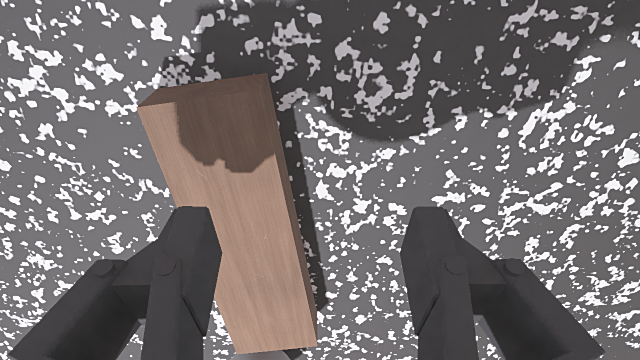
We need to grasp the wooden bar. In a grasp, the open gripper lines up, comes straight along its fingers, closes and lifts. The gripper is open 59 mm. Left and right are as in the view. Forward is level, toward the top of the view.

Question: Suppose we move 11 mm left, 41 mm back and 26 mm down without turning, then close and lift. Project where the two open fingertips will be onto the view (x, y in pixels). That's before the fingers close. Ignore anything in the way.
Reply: (217, 269) and (355, 268)

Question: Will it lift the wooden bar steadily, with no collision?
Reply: No
